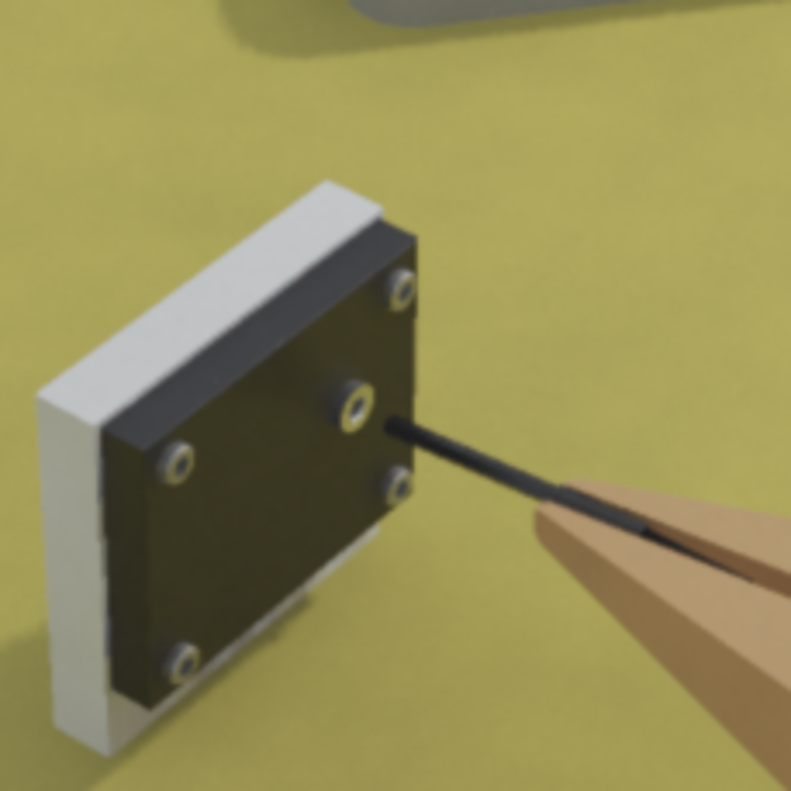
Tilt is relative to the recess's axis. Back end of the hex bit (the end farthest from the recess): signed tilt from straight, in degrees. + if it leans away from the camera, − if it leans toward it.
-6°

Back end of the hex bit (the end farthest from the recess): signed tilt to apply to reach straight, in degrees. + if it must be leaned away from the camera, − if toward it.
6°

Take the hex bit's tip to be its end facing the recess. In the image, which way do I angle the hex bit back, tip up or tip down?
Tip up
